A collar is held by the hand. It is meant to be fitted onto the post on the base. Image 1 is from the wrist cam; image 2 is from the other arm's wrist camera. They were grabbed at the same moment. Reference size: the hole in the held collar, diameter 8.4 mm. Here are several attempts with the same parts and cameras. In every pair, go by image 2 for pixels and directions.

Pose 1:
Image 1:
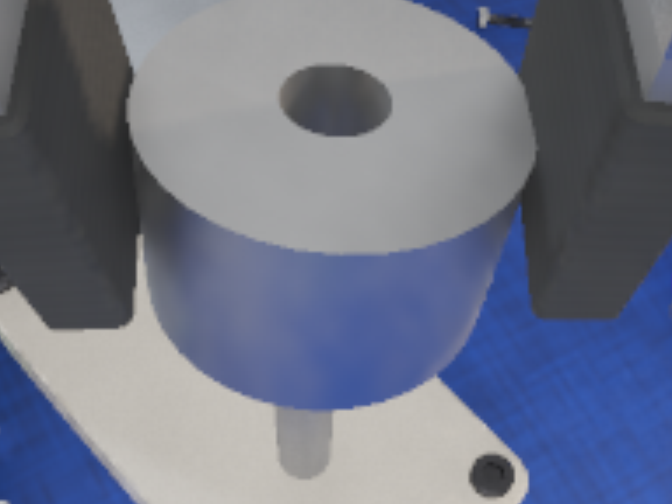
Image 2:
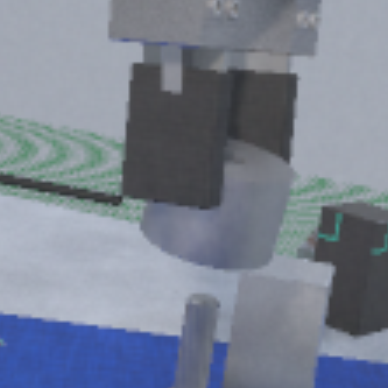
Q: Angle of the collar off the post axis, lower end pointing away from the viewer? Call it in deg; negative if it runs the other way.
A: 7
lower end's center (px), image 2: (205, 241)
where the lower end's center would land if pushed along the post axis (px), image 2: (197, 297)

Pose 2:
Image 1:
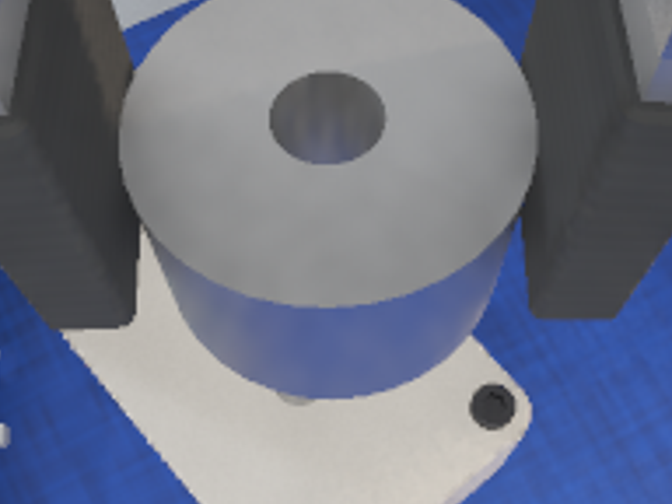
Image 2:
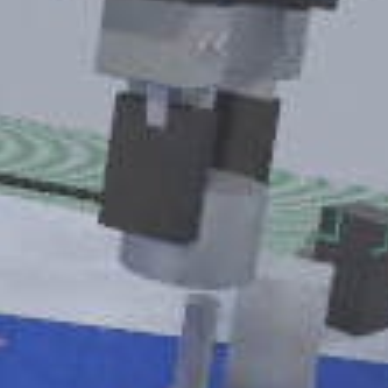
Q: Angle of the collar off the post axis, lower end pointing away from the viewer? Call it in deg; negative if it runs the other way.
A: 0
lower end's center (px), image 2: (186, 268)
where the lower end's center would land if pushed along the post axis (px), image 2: (181, 298)

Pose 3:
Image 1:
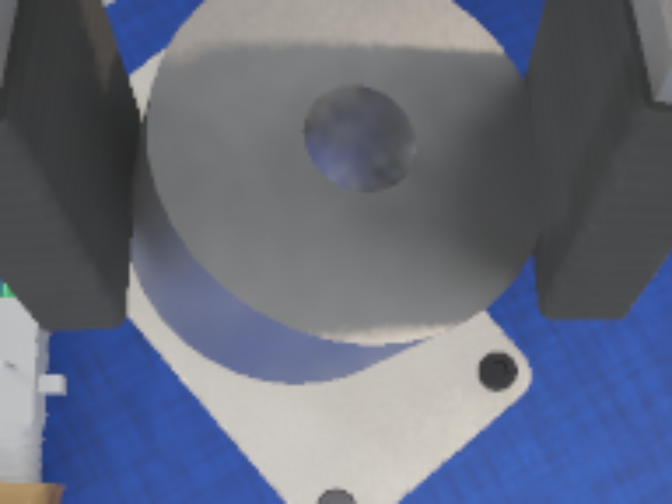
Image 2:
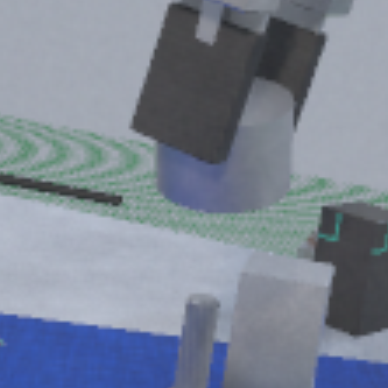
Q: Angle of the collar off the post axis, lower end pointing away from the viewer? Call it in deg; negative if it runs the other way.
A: 16
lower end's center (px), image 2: (222, 182)
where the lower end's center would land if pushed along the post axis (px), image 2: (205, 294)

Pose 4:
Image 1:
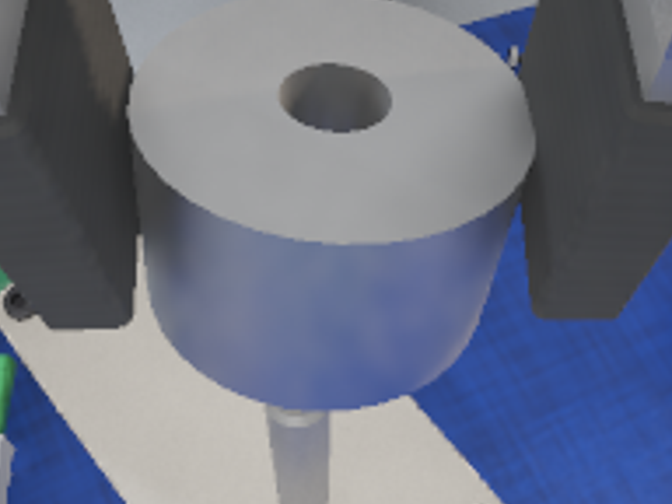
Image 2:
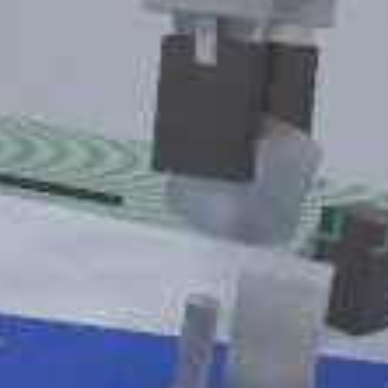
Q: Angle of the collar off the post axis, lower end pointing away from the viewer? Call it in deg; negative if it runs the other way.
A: 8
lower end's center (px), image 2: (228, 214)
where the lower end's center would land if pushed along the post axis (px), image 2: (214, 303)

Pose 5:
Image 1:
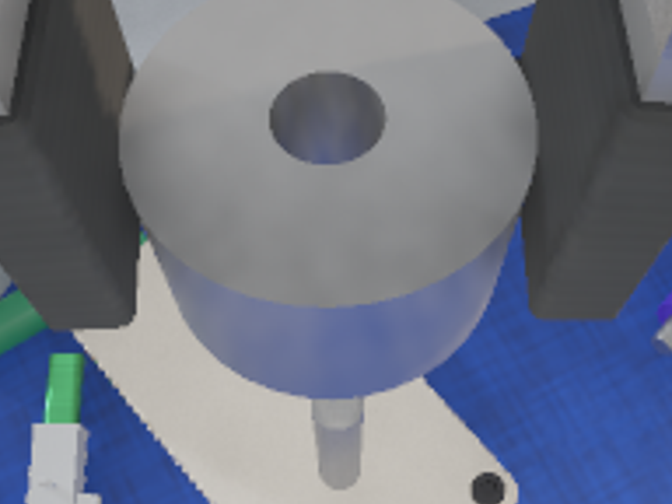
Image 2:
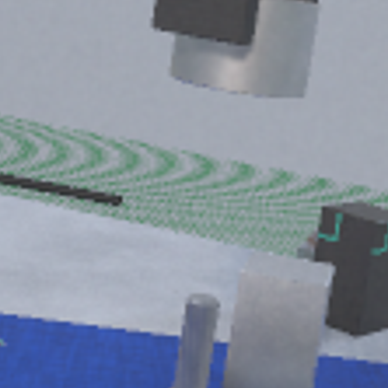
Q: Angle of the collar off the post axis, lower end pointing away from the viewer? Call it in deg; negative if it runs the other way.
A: 0
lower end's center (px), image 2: (237, 85)
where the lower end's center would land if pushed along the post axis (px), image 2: (204, 297)

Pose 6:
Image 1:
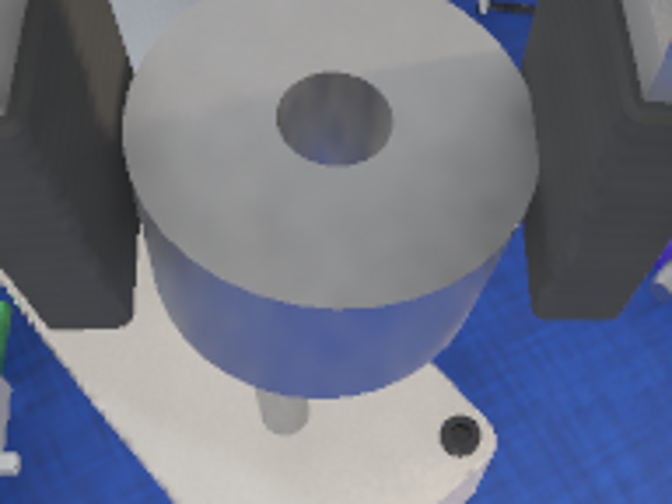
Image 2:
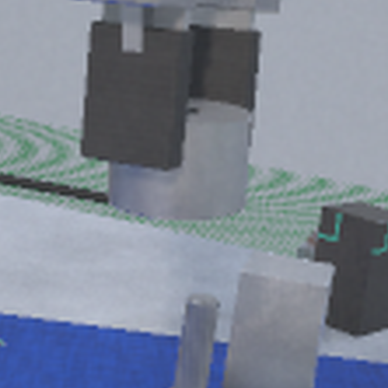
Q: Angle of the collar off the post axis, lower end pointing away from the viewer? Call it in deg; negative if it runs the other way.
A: 3
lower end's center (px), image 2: (177, 201)
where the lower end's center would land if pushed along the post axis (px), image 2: (162, 295)
